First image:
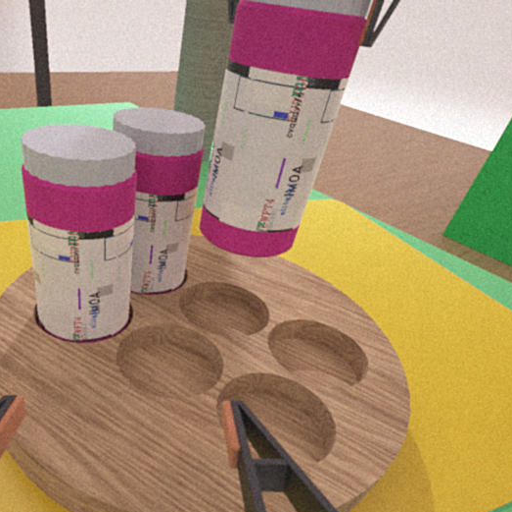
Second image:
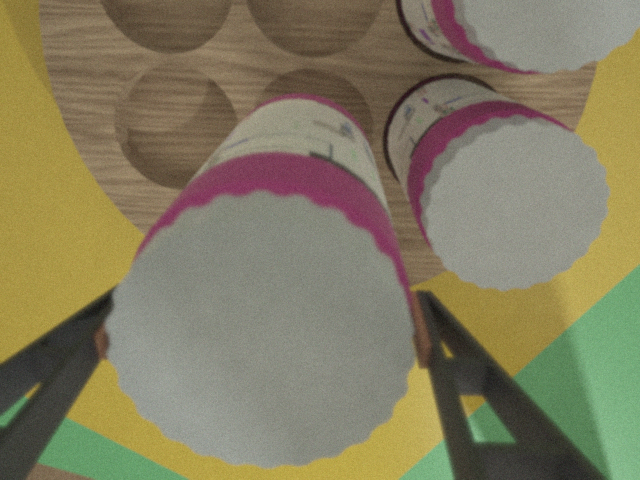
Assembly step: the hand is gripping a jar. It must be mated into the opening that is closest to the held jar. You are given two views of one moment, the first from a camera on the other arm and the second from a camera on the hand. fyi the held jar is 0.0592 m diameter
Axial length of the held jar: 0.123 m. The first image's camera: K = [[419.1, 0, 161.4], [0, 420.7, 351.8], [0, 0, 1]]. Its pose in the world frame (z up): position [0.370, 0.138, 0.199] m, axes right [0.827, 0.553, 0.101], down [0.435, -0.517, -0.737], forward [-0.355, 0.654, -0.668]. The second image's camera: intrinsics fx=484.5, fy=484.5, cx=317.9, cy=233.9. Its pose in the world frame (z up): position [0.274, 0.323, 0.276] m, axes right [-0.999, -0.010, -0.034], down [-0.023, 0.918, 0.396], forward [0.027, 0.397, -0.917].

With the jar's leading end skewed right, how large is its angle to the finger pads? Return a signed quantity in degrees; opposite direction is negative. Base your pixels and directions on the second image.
0

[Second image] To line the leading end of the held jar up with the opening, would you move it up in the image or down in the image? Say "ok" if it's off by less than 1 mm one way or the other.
up

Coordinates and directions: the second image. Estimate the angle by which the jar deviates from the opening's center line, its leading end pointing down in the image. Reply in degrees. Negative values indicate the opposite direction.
-1

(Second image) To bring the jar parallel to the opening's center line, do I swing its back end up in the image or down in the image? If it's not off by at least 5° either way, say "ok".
ok

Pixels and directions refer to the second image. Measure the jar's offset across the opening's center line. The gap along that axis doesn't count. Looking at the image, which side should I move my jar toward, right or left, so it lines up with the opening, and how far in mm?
Right, 1.5 mm

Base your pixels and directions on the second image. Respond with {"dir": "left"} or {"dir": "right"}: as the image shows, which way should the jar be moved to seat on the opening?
{"dir": "right"}

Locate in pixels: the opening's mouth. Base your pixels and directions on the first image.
(224,307)

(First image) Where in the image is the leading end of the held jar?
(245,235)

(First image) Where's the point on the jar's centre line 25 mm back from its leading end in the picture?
(255,196)

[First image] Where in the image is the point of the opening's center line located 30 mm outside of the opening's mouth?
(233,270)

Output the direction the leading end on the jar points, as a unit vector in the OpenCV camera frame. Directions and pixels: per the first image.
[-0.11, 0.75, 0.65]

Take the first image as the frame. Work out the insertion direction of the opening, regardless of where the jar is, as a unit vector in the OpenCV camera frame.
[-0.10, 0.74, 0.67]

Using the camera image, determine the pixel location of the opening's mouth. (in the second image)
(310,134)

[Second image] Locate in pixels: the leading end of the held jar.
(300,166)

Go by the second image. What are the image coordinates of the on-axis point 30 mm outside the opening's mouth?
(307,148)

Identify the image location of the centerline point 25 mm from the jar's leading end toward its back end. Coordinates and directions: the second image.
(296,185)

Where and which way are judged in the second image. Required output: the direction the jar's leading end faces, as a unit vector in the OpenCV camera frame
[0.03, -0.41, 0.91]

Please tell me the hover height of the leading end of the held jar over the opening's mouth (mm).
55.1

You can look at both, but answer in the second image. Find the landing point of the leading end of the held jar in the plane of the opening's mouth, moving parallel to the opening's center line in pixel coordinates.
(307,137)

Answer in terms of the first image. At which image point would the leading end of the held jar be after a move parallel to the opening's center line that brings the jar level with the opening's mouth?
(227,307)

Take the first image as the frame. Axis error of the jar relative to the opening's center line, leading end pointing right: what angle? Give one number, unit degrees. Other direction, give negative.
0

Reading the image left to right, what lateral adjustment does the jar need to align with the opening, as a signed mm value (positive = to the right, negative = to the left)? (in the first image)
-1.9 mm

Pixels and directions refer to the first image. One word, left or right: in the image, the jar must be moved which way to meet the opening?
left

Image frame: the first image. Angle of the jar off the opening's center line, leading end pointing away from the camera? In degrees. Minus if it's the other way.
-1

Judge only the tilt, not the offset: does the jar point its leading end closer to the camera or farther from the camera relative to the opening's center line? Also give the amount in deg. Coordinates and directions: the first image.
1° closer

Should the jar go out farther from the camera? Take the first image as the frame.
No

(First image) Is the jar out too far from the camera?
Yes
